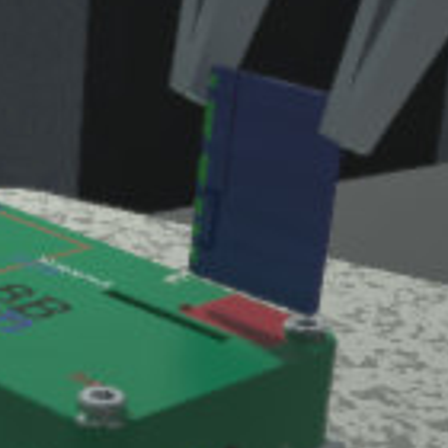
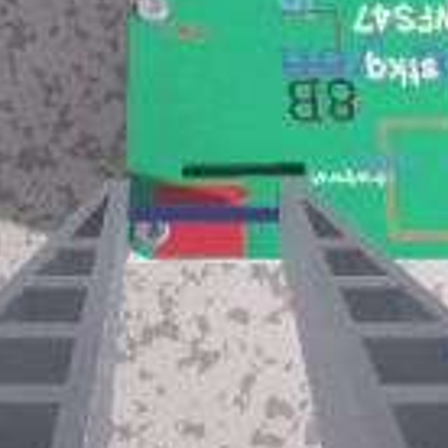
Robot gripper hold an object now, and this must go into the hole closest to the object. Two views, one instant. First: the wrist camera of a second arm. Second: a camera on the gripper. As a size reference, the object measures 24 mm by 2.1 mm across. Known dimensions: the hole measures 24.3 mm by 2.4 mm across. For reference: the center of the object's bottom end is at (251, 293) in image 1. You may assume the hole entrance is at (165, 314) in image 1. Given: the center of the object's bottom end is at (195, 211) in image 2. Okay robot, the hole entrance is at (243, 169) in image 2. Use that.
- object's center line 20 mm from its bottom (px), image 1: (267, 163)
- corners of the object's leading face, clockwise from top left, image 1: (187, 273), (196, 271), (318, 315), (309, 317)
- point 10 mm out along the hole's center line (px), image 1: (171, 251)
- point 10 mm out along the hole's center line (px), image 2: (247, 164)
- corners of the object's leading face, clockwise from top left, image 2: (132, 205), (258, 205), (258, 217), (132, 217)
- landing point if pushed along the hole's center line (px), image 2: (195, 212)
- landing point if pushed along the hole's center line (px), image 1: (248, 322)

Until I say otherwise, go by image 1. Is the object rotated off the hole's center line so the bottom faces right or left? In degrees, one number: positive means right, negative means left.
-1

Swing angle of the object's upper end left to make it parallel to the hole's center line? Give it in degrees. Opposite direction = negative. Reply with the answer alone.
1

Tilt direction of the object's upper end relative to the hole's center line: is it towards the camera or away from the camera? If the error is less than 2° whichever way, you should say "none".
away

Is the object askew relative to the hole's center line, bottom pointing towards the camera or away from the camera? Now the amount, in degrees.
3° towards

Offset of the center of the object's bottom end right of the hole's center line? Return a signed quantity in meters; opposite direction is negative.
0.0125
